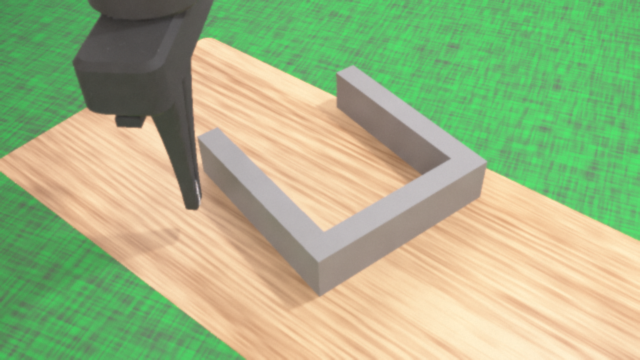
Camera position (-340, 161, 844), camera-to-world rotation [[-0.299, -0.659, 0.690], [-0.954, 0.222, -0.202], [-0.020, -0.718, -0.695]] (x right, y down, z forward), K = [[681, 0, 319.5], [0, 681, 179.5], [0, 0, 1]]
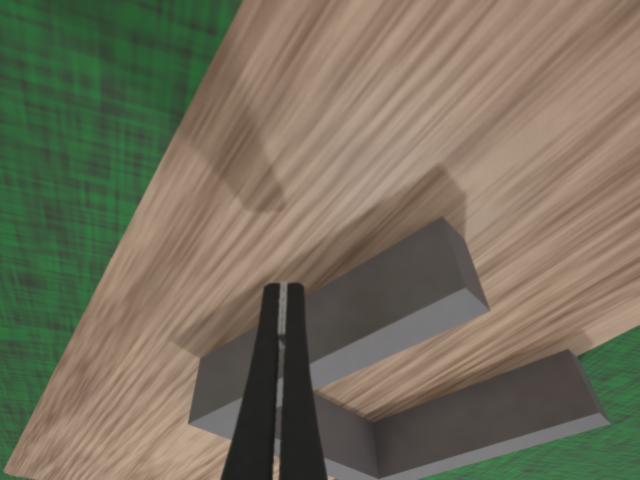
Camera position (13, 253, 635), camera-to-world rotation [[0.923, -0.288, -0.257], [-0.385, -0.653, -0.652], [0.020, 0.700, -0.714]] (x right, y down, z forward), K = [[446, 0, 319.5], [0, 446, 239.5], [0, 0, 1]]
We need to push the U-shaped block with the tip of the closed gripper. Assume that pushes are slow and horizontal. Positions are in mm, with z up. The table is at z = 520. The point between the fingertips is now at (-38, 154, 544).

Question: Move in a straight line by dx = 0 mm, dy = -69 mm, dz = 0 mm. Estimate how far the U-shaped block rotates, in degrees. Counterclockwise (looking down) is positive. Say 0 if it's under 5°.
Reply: 0

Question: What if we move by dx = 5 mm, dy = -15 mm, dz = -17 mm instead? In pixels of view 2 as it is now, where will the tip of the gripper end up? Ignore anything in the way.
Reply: (317, 273)

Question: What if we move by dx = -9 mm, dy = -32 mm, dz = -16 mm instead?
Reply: (301, 309)

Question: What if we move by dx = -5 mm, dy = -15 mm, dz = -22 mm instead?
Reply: (292, 271)

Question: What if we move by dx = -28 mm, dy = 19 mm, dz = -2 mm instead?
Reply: (176, 272)
